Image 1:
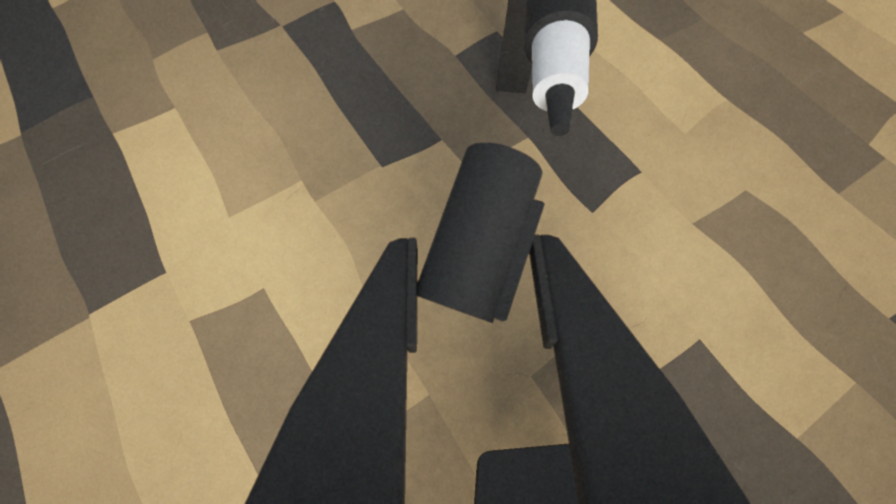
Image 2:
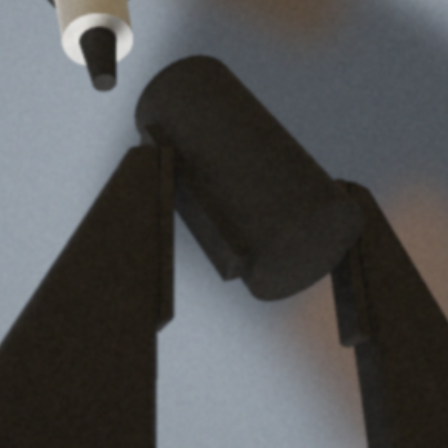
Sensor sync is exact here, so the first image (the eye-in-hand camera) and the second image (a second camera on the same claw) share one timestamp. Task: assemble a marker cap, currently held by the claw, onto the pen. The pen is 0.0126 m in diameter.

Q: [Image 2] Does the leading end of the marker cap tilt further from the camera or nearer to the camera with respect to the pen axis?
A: further

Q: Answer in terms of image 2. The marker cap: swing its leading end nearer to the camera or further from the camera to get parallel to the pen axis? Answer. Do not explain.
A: nearer

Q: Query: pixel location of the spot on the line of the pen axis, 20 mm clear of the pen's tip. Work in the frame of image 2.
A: (121, 188)

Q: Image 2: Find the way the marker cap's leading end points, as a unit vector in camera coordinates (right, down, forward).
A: [-0.49, -0.64, 0.59]

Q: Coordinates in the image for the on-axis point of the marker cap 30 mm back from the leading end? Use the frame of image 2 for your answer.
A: (297, 241)

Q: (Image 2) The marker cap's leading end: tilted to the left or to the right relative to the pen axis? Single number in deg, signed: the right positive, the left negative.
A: -18

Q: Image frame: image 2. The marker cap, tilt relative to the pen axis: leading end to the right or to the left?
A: left

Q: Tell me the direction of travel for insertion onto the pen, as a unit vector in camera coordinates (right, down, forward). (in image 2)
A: [-0.21, -0.81, 0.56]

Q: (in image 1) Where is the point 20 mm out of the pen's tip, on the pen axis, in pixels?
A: (559, 216)

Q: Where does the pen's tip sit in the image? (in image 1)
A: (559, 130)

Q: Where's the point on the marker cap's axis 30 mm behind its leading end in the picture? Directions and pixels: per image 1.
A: (456, 297)

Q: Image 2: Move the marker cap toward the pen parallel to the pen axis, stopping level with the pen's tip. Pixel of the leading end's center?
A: (176, 72)

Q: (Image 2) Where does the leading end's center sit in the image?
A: (184, 102)

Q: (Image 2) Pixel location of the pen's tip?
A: (104, 83)

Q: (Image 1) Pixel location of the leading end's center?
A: (504, 162)

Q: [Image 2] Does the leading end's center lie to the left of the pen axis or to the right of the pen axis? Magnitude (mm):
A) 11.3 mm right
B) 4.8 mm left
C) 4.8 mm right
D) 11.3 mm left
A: A

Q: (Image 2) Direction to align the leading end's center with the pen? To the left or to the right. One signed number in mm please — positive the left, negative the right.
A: 11.3

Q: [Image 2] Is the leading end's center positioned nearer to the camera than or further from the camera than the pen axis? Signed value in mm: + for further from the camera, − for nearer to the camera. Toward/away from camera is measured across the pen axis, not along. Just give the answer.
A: 0.7

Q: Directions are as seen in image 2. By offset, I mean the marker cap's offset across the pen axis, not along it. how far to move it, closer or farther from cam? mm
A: closer, 0.7 mm

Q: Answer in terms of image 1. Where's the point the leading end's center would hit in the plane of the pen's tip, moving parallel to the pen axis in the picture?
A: (505, 137)

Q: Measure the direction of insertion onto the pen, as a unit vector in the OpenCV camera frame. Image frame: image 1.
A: [0.11, -0.92, 0.38]

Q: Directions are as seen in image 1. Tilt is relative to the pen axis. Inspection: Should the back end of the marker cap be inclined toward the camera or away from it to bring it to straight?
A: The back end should be inclined 11° toward the camera.

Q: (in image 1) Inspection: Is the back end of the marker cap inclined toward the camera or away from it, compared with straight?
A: The back end is inclined 11° away from the camera.

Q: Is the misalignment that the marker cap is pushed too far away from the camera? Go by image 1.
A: Yes

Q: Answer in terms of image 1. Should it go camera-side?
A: Yes.
